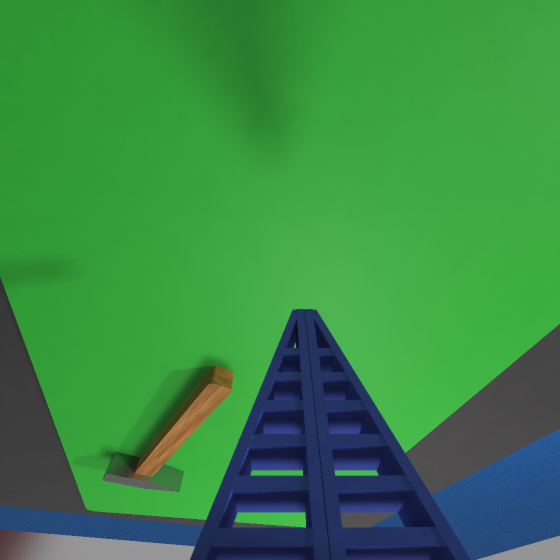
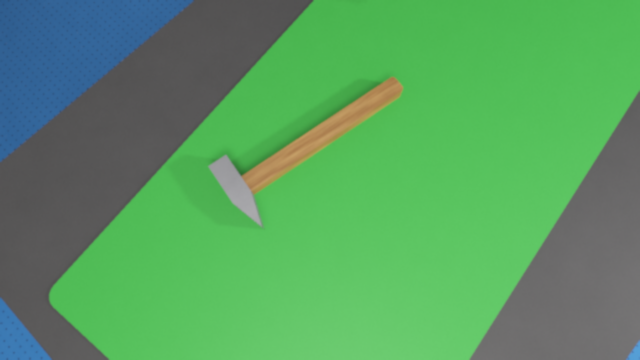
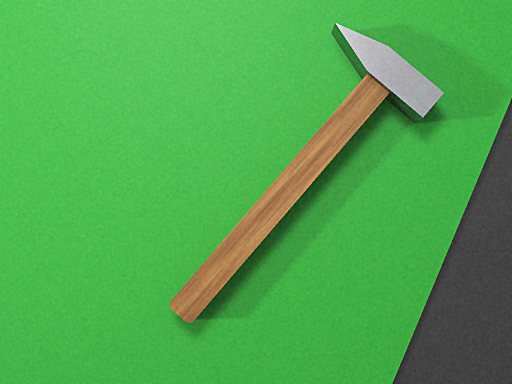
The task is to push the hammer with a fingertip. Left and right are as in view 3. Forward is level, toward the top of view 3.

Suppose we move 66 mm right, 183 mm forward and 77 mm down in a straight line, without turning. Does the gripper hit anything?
Yes
